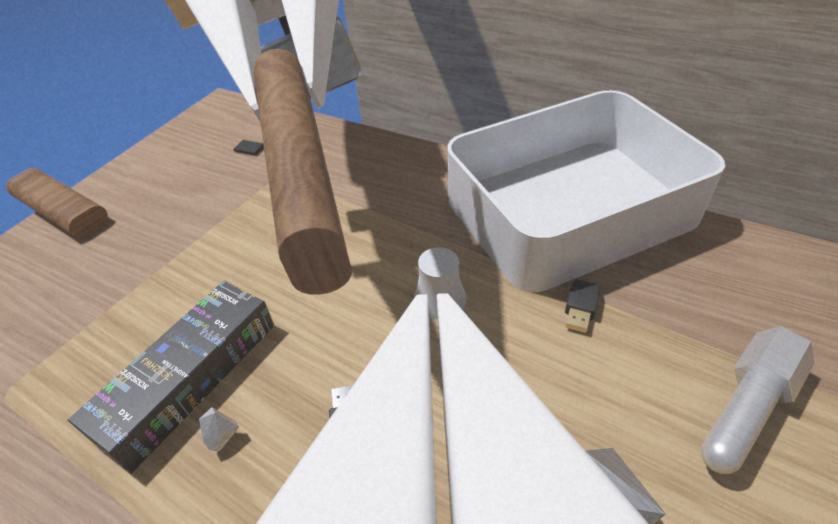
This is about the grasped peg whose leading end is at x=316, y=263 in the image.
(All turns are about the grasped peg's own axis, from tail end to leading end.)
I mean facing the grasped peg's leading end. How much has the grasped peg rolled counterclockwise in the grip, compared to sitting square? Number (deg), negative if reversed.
-9
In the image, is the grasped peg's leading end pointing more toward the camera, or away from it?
toward
